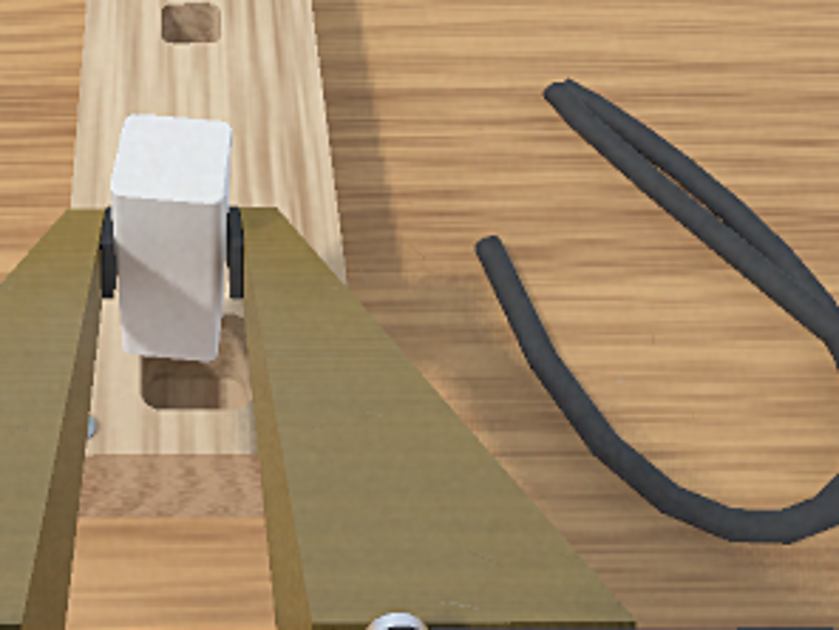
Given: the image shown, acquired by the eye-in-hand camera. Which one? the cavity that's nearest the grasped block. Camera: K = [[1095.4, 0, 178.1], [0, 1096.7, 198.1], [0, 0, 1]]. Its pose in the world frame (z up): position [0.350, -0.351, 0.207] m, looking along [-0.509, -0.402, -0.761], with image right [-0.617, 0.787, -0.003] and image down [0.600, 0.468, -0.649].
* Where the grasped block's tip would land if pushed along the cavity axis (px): (175, 379)
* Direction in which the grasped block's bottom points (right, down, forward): [0.00, 0.65, 0.76]
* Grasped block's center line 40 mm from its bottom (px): (172, 177)
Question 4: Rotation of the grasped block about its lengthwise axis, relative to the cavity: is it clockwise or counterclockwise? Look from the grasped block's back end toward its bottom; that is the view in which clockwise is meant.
Clockwise
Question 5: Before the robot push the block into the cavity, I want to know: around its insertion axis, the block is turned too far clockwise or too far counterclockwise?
Too far clockwise
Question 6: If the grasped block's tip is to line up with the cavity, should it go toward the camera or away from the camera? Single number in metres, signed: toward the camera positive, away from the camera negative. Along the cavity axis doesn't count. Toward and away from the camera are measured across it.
-0.0045
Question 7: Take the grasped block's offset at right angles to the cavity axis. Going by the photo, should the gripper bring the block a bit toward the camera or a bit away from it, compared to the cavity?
A bit away from the camera, 4.5 mm.
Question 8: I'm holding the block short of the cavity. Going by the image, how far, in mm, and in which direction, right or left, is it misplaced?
4.4 mm, left
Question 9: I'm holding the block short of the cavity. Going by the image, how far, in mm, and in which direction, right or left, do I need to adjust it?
4.4 mm, right
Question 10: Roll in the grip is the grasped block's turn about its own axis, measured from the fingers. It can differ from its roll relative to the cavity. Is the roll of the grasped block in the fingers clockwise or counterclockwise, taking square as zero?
Clockwise
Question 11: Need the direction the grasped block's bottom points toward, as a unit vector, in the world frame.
[0.00, 0.00, -1.00]
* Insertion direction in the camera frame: [0.00, 0.65, 0.76]
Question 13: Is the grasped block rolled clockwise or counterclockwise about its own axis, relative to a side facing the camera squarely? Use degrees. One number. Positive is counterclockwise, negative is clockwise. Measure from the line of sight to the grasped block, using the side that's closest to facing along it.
-8
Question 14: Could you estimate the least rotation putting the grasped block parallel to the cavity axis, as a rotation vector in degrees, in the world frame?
[0, 0, 0]
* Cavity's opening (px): (196, 360)
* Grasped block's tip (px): (174, 319)
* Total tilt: 0 degrees
